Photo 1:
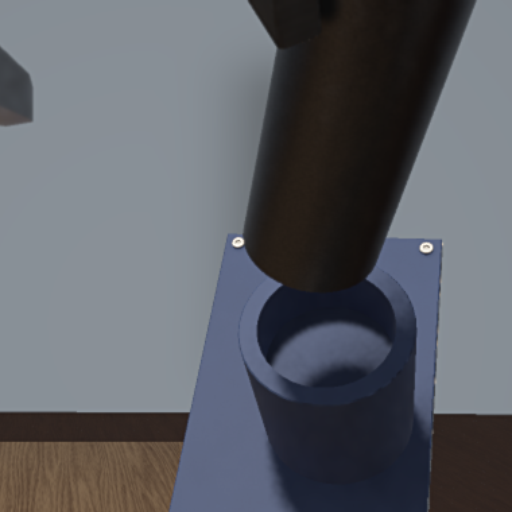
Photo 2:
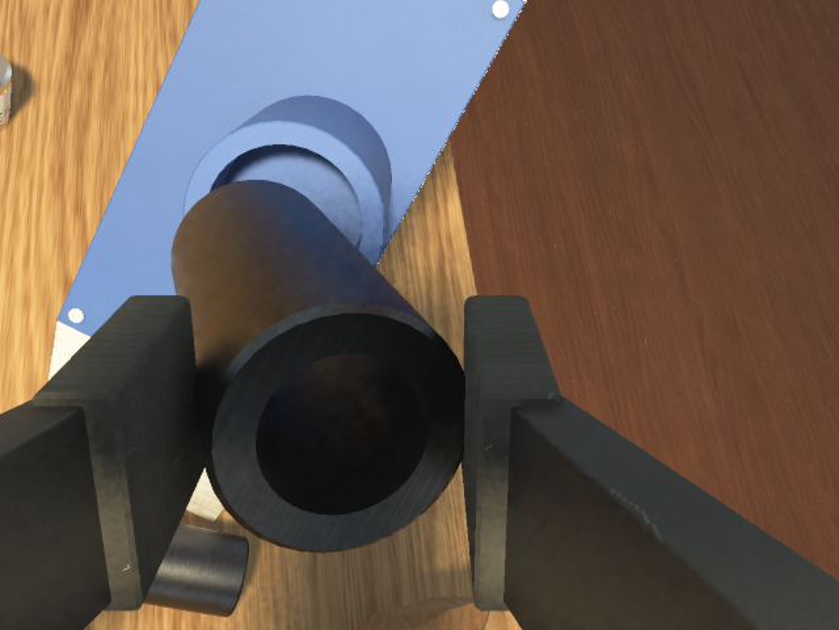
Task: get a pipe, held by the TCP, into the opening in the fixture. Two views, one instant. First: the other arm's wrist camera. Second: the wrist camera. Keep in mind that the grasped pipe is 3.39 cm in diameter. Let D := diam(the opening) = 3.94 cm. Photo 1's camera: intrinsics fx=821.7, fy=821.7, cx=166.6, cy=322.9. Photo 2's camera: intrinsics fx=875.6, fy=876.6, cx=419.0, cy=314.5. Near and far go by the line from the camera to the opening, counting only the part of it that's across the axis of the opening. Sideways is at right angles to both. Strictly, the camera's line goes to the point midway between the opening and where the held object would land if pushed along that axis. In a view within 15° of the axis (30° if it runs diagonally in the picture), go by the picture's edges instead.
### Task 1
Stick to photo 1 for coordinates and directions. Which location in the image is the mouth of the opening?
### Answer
(324, 326)

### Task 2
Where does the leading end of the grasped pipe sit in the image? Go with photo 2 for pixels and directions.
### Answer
(255, 261)

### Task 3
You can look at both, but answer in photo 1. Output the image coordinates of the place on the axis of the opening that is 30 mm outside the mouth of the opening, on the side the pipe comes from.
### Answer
(316, 265)

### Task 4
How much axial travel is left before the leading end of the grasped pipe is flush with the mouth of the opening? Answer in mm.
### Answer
38.6 mm

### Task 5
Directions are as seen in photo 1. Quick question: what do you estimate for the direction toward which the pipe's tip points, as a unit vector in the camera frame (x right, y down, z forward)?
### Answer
[-0.06, 0.62, 0.78]

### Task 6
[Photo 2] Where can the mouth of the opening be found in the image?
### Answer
(283, 223)

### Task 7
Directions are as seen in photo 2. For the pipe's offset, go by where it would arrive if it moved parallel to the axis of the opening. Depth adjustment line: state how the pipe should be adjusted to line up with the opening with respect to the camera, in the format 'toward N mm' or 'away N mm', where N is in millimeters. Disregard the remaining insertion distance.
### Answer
away 1.3 mm

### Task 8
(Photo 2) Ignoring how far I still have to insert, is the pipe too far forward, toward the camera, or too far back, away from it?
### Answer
It's too far forward.

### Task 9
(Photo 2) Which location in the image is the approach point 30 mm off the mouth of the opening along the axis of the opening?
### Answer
(263, 257)

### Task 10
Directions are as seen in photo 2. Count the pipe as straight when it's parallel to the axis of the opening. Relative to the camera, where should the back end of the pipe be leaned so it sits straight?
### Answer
Away from the camera

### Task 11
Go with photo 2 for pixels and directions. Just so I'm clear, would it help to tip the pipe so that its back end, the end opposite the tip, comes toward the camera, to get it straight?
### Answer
No

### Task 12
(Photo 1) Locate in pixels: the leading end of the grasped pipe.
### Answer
(310, 240)

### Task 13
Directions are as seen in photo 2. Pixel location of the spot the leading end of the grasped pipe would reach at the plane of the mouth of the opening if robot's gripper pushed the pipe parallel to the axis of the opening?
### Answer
(282, 217)

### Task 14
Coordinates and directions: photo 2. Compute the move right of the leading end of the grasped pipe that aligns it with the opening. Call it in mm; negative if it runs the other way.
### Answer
1.1

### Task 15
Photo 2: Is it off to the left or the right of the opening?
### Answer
left

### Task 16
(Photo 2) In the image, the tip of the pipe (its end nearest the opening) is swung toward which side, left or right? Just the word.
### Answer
left

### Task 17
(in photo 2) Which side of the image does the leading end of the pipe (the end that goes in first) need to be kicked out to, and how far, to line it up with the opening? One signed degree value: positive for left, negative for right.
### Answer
-14°

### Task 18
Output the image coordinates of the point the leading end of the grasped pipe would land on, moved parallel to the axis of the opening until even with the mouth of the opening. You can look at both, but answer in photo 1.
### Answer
(322, 322)

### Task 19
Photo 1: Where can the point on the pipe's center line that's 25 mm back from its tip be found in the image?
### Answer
(332, 163)

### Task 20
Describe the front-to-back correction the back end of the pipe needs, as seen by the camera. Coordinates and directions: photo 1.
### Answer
Leaning toward the camera

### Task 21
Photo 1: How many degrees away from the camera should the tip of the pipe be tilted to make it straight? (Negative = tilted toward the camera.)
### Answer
6°
